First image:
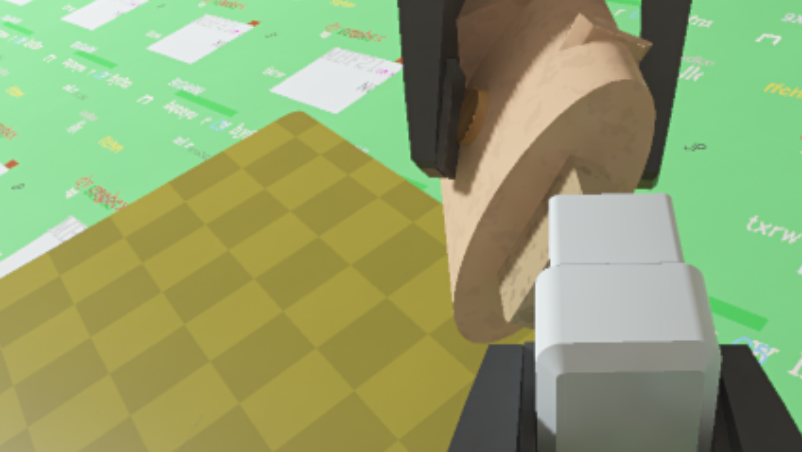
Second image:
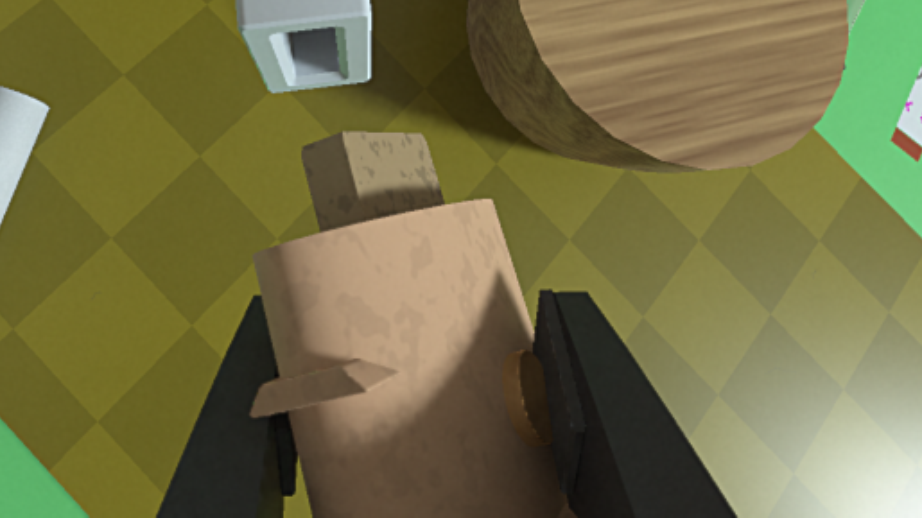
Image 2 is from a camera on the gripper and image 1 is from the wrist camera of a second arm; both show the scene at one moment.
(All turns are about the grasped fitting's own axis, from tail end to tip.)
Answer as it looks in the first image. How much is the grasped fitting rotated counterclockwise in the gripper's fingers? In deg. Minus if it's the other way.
-28
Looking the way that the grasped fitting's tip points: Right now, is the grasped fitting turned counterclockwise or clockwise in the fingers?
Counterclockwise
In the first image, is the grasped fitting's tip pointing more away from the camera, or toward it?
Toward
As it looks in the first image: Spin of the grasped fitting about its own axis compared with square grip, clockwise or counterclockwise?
Clockwise
